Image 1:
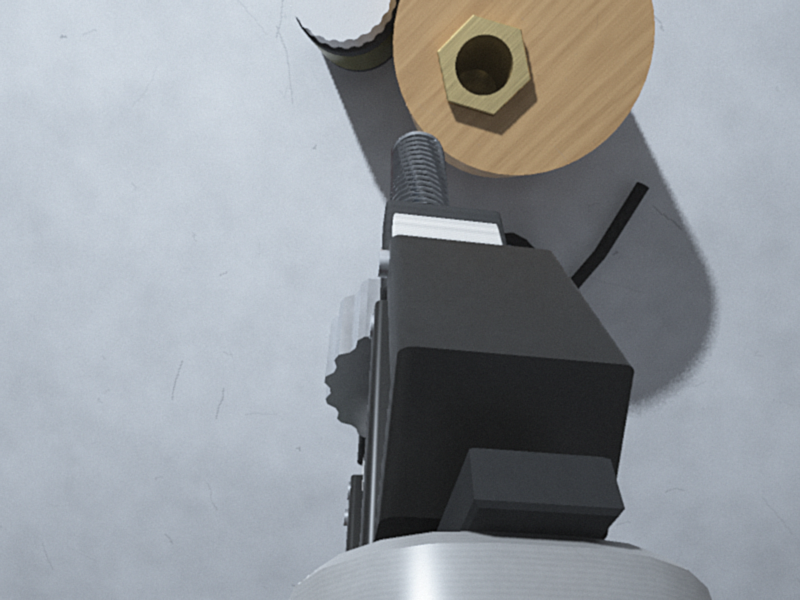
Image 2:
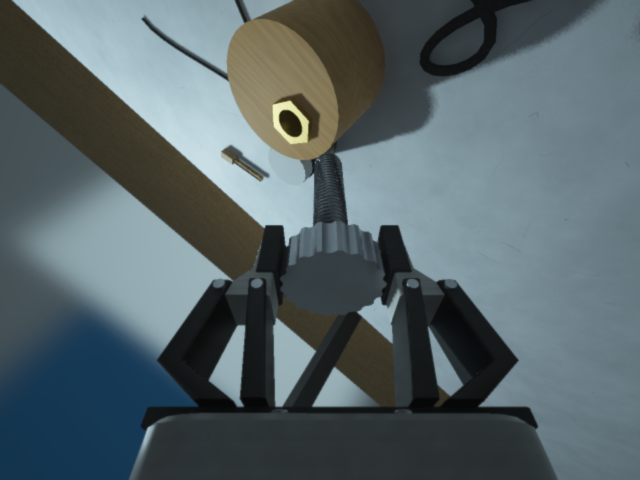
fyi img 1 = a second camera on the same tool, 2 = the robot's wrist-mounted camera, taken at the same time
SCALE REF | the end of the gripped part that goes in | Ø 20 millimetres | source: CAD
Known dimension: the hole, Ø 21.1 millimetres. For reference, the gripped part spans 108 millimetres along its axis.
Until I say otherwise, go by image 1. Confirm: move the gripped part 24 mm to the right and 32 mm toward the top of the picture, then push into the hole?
No. Swing the gripped part's tail end 3 deg to the left and 33 deg toward the top of the picture, pivoting on its leading end. Then make that move, and slide it straight in.
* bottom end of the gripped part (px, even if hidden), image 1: (417, 154)
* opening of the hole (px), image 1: (484, 65)
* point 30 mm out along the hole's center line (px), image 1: (491, 45)
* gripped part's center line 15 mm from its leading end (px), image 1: (418, 176)
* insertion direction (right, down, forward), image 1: [0.07, -0.19, 0.98]
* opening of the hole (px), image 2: (290, 123)
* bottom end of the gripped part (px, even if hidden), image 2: (328, 164)
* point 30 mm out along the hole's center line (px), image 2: (264, 145)
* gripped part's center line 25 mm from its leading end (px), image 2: (328, 184)
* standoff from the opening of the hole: 6 mm
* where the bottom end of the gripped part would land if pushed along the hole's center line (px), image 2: (332, 160)
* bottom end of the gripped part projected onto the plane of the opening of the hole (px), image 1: (418, 155)
